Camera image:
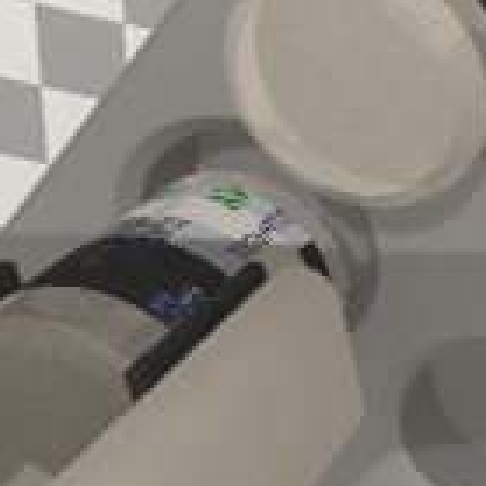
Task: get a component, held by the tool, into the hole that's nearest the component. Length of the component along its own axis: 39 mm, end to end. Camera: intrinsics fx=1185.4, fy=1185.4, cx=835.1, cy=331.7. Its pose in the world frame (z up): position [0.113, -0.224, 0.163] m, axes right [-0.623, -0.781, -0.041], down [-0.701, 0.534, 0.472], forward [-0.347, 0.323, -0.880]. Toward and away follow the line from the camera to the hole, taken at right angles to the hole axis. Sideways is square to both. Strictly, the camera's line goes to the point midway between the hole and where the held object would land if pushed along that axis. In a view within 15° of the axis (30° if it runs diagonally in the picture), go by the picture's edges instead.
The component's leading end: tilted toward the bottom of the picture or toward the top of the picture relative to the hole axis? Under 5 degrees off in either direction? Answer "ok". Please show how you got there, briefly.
Leading end at (254, 258)
30 mm back along its center line: (104, 390)
If it were straight, that would be at (104, 390)
The difference has a component of 0.0 px toward the top of the picture
At about 11.38 px/mm, that's 0.0 / 11.38 = 0.0 mm
Its tail end leans asin(0.0 / 30) = 0° that way
Answer: ok

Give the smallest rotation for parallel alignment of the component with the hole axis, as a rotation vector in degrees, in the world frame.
[0, 0, 0]

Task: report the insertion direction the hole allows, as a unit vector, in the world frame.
[0.00, 0.00, -1.00]

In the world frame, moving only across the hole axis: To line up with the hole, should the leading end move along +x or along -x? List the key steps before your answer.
Move toward the bottom of the picture ≈ -1.7 mm, along [-1.00, 0.01, 0.00]
Move to the far side ≈ -0.8 mm, along [0.01, 1.00, 0.00]
x: -1.7 × -1.0 + -0.8 × 0.01 = 1.7 mm
Answer: +x

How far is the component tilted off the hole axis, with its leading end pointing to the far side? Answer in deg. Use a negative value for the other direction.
0

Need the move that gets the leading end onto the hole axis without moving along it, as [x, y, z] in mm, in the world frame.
[1.7, -0.8, 0.0]
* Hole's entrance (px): (247, 243)
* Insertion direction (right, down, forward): [0.04, -0.47, 0.88]
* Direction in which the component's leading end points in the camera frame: [0.04, -0.47, 0.88]
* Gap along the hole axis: 0.2 mm
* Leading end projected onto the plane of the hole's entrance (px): (255, 258)
